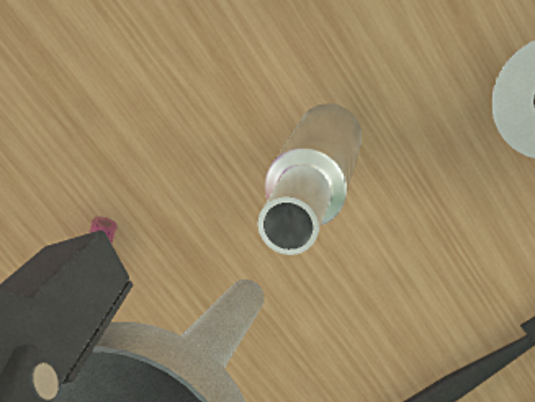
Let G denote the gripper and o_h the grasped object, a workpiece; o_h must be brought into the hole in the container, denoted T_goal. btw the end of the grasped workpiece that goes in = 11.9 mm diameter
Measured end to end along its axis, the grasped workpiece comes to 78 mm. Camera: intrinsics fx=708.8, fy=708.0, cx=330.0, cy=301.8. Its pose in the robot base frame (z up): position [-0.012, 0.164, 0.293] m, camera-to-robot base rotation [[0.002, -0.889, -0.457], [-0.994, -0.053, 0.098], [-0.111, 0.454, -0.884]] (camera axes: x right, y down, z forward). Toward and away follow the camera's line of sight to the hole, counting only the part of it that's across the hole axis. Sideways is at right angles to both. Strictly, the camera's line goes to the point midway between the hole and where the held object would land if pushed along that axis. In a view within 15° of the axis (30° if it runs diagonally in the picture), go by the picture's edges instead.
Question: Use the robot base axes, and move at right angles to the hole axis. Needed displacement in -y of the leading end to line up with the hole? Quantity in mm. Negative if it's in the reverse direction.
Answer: 5.2

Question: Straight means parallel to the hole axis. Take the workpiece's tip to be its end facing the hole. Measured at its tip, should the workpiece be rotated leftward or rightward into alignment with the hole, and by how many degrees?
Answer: Leftward, 5.1°

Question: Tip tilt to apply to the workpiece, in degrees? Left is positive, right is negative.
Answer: +5.1°

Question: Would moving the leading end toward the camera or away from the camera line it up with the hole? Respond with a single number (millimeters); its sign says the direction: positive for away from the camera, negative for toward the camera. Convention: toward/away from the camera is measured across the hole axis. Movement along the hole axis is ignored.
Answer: -7.7

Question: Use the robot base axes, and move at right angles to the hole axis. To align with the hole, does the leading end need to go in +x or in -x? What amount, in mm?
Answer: +x, 6.0 mm

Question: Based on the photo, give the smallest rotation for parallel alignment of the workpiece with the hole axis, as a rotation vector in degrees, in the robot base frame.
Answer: [2, -7, 0]

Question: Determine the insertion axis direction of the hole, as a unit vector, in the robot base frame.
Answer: [0.00, 0.00, -1.00]

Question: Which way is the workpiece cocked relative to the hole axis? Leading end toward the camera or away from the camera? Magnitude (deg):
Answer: away, 5.5°

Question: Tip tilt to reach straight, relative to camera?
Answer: 5.5° toward the camera.

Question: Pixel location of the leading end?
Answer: (246, 296)

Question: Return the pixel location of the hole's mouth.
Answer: (288, 226)

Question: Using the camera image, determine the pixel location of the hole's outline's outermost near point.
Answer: (298, 205)

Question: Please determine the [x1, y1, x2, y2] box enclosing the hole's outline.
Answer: [263, 202, 313, 249]

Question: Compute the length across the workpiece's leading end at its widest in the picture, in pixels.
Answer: 37 px

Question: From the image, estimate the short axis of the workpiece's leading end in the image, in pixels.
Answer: 33 px

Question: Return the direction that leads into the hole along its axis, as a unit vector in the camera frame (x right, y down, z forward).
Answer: [0.11, -0.45, 0.88]

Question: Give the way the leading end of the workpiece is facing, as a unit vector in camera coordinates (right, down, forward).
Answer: [0.15, -0.34, 0.93]

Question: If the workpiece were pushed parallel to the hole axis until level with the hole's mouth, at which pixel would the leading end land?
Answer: (271, 244)

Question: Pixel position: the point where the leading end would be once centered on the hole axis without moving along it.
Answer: (265, 276)
